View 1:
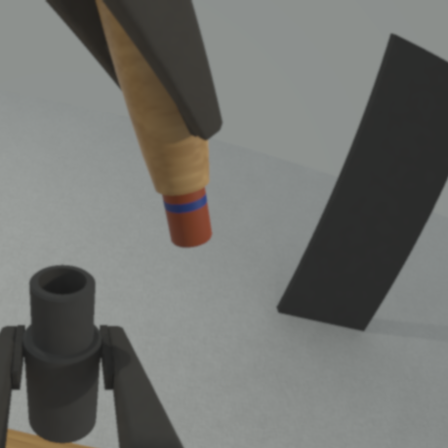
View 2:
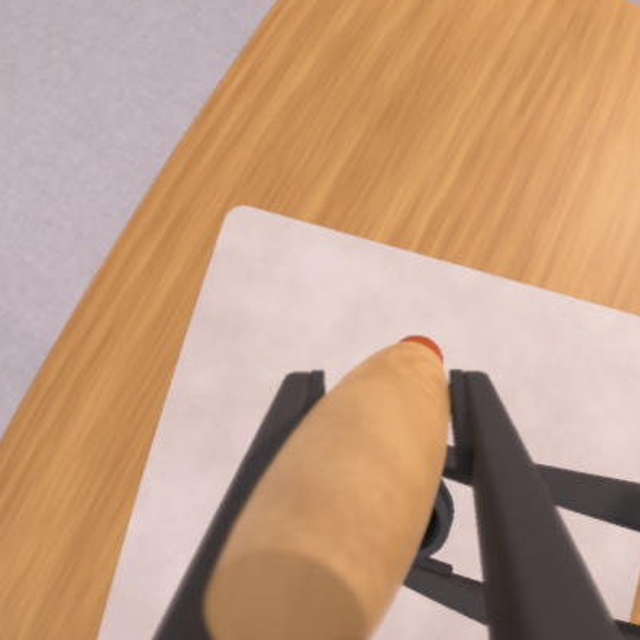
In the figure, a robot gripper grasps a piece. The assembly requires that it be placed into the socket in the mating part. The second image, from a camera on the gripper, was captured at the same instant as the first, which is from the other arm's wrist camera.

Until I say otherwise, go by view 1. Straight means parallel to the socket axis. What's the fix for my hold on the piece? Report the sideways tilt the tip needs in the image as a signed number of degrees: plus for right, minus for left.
-16°

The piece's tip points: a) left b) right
b

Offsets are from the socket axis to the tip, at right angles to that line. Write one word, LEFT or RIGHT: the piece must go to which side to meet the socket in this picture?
LEFT

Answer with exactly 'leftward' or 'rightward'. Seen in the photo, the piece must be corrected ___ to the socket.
leftward

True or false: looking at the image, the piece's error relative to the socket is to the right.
True

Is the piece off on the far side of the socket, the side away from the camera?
Yes

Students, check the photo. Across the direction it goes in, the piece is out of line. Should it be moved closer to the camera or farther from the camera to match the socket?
Closer

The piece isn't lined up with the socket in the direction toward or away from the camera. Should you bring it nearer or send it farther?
Nearer
